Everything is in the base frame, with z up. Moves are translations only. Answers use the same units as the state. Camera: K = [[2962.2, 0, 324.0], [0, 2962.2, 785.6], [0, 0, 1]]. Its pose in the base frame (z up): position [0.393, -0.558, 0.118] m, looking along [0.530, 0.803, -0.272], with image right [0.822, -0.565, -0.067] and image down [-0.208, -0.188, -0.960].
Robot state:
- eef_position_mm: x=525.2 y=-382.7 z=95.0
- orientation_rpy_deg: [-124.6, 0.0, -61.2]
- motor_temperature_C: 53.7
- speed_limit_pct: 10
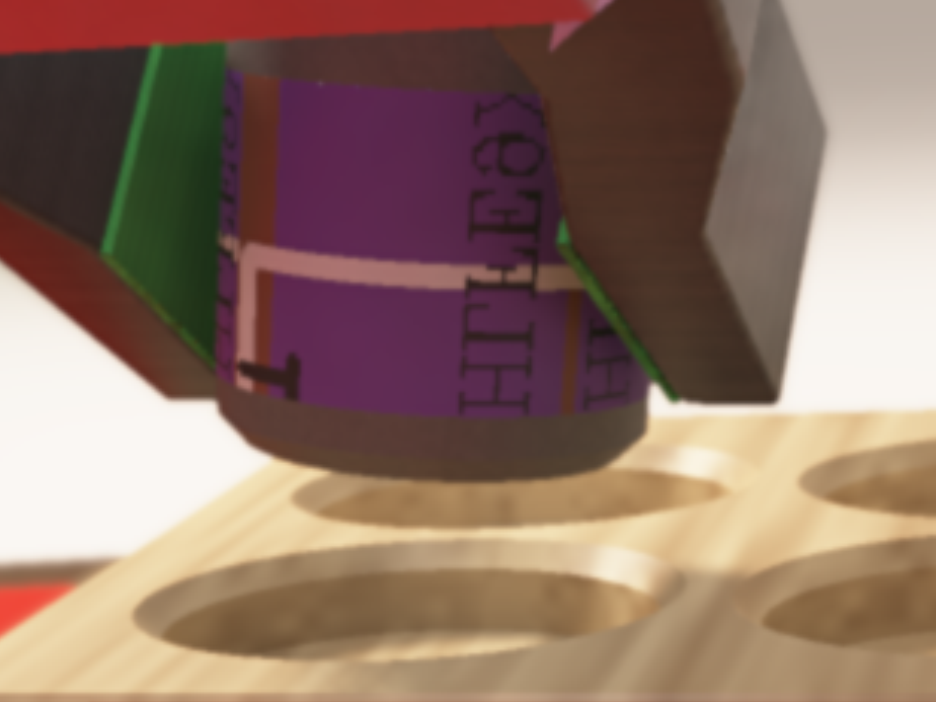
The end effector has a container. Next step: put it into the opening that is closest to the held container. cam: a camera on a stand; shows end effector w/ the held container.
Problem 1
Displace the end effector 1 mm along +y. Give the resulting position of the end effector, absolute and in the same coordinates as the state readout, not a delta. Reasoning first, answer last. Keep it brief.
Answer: Now at x=525.2 y=-382.7 z=95.0
Move by x=0.0 y=1.0 z=0.0
x: 525.2 + 0.0 = 525.2
y: -382.7 + 1.0 = -381.7
z: 95.0 + 0.0 = 95.0
Answer: x=525.2 y=-381.7 z=95.0
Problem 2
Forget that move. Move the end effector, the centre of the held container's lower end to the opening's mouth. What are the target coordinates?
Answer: x=522.6 y=-382.4 z=84.3
